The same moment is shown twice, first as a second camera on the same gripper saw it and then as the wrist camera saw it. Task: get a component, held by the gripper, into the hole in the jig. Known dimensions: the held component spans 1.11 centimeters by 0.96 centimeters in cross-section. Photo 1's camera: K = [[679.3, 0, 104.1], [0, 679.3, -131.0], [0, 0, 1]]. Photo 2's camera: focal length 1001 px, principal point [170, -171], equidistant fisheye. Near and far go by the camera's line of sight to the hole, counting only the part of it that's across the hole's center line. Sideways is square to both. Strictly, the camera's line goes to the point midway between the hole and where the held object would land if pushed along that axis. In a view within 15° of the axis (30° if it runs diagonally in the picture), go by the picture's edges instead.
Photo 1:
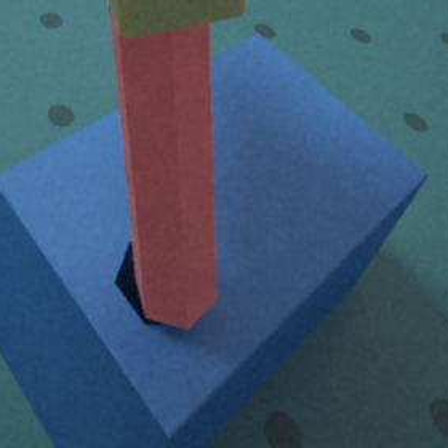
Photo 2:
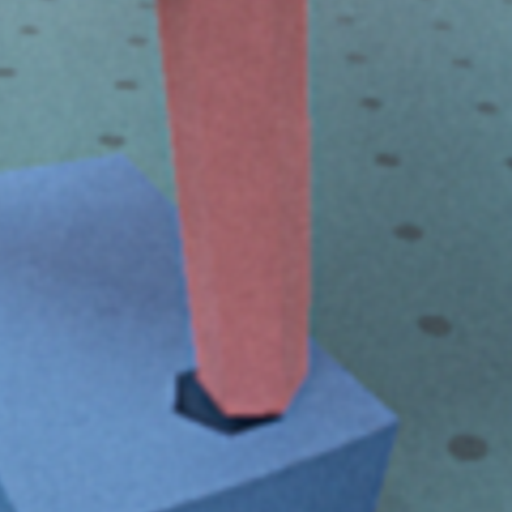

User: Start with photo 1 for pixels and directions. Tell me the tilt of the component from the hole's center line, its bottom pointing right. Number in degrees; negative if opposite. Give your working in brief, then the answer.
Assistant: Bottom at [175, 291]
30 mm back along its center line: [164, 121]
If it were straight, that would be at [240, 144]
The difference has a component of 78.9 px left
At about 9.1 px/mm, that's 78.9 / 9.1 = 8.7 mm
Its tail end leans asin(8.7 / 30) = 17° that way, so its bottom points right
=> 17
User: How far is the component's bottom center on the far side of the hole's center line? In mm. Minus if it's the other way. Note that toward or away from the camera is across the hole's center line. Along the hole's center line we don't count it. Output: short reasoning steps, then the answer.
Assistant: Photo 1: bottom at [175, 291], hole at [159, 280]
Photo 2: bottom at [253, 378], hole at [228, 396]
Let g be the gap along the axis, d the offset away from photo 1's camera, and s the offset to the right in photo 1
s ≈ 2.5 mm
In photo 1 it looks -0.2 mm out along the axis: 0.54 g + 0.84 d - 0.02 s = -0.2
In photo 2 it looks 2.3 mm across the axis (right is positive): -0.86 d + 0.51 s = 2.3
Solving: g = 1.6 mm, d = -1.2 mm
=> -1.2
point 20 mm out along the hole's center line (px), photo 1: [197, 189]
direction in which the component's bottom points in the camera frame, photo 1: [0.08, 0.91, 0.41]
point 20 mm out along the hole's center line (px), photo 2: [249, 240]
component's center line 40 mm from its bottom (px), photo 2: [236, 86]
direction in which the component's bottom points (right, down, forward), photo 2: [0.08, 0.91, 0.41]
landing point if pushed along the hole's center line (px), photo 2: [251, 389]
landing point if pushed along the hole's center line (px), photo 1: [172, 297]
